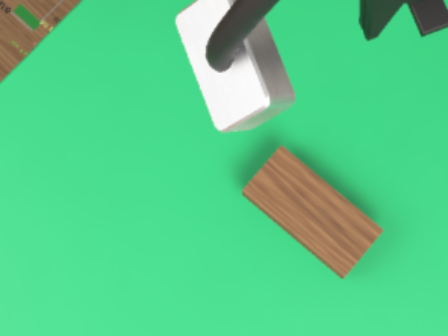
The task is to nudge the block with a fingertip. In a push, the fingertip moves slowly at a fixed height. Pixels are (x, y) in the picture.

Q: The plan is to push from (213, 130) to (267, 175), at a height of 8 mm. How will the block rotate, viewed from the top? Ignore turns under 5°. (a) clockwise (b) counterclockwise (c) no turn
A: c
